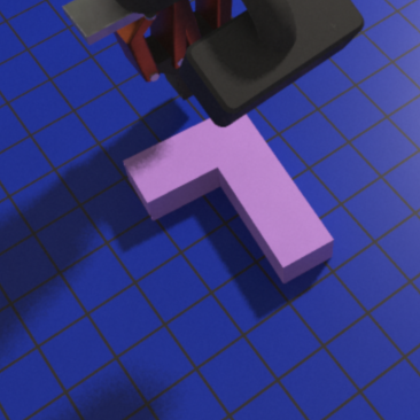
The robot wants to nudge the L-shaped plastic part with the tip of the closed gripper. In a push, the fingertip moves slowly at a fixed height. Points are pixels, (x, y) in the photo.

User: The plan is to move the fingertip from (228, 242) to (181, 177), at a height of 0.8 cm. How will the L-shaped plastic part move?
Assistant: It slides, and turns clockwise by about 10° (seen from above).

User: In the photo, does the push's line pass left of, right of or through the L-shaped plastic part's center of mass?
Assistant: Left of it

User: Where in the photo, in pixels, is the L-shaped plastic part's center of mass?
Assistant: (234, 185)

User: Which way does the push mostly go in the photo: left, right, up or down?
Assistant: up
